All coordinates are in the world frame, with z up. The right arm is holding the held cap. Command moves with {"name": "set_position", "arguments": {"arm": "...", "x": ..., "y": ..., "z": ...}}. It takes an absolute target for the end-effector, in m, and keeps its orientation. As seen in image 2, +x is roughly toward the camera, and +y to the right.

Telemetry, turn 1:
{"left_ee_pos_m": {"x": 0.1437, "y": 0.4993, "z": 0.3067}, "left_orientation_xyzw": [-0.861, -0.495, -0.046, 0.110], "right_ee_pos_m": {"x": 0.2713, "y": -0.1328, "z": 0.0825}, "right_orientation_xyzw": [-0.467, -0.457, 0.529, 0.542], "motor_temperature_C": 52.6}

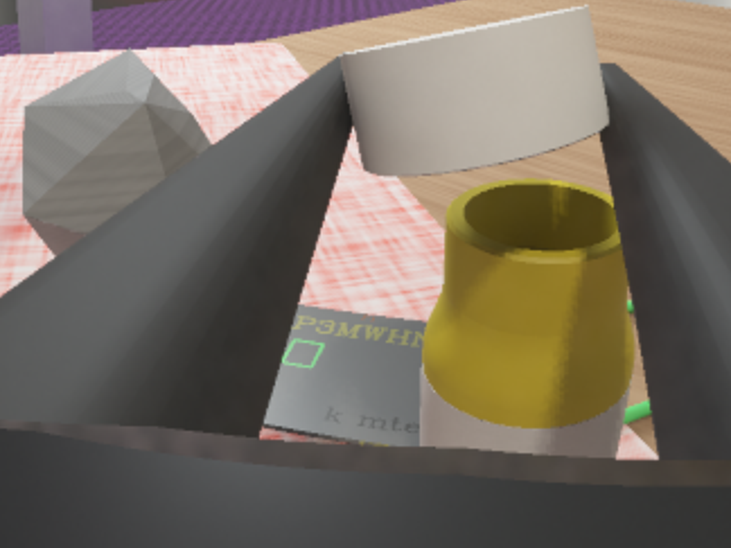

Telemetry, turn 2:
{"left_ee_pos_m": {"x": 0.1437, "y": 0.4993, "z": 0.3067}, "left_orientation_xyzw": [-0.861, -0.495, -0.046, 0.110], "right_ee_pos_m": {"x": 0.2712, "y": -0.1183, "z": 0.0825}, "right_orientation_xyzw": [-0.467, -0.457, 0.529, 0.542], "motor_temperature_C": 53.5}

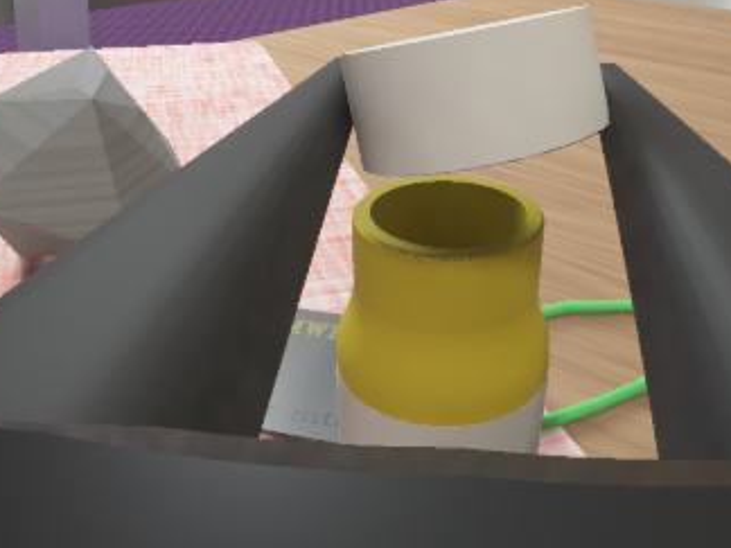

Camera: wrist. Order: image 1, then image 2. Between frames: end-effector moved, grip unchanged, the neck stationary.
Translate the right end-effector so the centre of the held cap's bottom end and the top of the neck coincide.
{"name": "set_position", "arguments": {"arm": "right", "x": 0.2632, "y": -0.1232, "z": 0.0680}}
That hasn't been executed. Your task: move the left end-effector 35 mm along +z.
{"name": "set_position", "arguments": {"arm": "left", "x": 0.1437, "y": 0.4993, "z": 0.3417}}
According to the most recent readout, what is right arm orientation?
[-0.467, -0.457, 0.529, 0.542]
